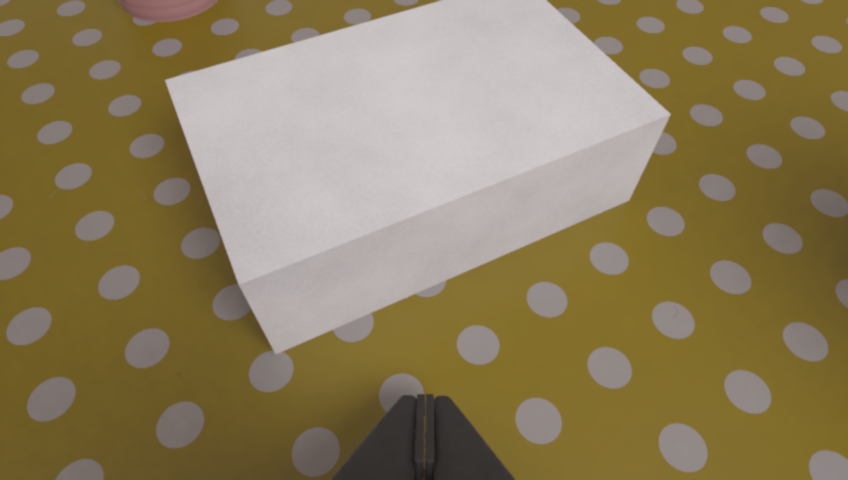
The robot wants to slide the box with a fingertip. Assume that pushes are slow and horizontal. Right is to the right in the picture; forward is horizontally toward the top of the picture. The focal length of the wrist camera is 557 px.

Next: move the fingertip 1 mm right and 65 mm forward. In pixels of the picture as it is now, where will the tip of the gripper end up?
[427, 213]

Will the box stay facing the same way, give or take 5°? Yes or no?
Yes
